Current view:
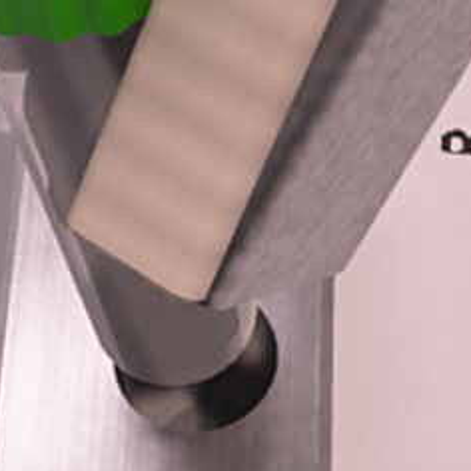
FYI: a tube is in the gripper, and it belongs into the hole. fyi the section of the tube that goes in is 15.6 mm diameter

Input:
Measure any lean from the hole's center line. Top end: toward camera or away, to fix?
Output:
away

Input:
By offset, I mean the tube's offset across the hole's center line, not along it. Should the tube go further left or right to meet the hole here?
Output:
right

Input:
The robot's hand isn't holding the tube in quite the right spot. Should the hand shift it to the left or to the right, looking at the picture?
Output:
It should shift it to the right.

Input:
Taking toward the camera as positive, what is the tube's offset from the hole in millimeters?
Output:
-1.1 mm

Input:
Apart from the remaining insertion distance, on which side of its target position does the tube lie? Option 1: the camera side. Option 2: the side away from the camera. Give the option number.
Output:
2

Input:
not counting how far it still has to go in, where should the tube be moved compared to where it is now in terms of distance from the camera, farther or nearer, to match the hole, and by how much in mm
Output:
nearer, 1.1 mm
